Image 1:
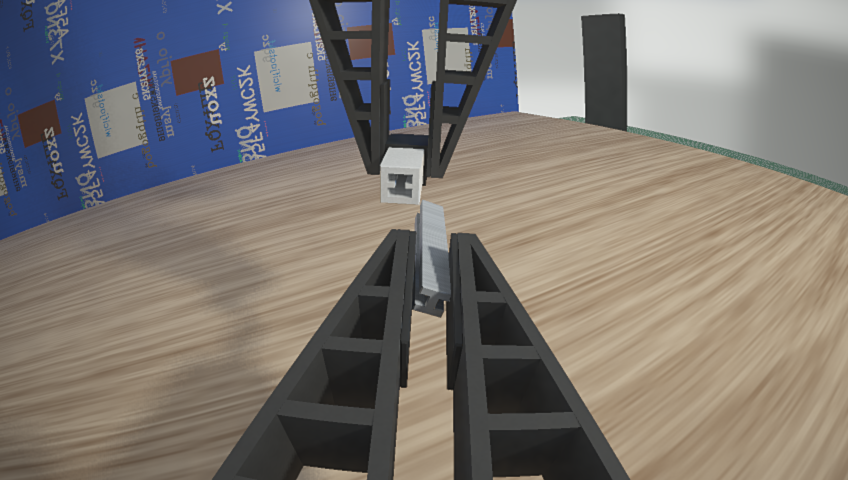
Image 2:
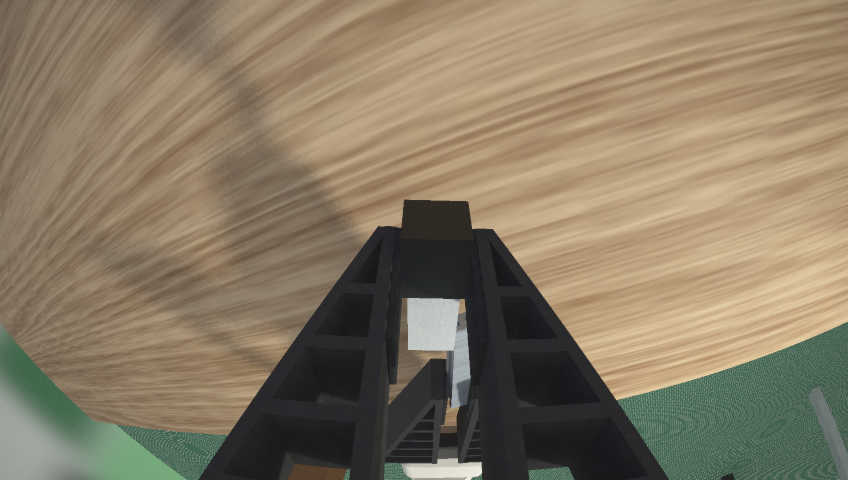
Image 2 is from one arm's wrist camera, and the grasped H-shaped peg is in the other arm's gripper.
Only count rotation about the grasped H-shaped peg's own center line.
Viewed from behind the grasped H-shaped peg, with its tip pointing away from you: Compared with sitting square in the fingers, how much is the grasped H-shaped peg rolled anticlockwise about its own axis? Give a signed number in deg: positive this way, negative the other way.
-17

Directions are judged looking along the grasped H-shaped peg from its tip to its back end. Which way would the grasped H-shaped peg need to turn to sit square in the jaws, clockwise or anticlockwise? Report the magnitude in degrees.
17° clockwise

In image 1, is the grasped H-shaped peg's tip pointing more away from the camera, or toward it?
Away

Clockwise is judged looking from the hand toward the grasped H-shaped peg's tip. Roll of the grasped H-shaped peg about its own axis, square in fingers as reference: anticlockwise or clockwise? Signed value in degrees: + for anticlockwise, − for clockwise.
-17

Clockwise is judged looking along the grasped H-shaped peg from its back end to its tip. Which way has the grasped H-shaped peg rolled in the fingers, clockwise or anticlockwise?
Clockwise
